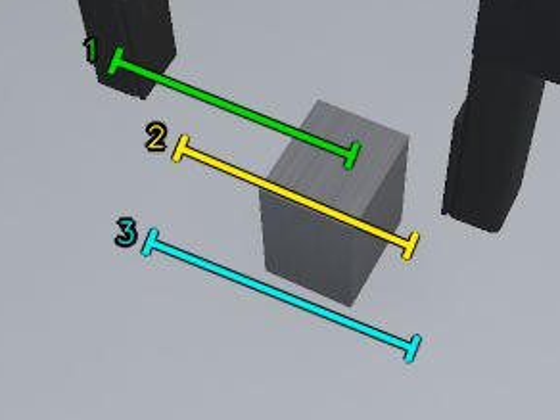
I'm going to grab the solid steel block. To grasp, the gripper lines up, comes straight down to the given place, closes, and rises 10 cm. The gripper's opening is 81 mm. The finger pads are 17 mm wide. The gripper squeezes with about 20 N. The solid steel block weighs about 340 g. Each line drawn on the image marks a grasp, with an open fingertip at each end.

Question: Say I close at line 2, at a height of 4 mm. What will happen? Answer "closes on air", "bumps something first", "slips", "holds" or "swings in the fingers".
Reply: holds
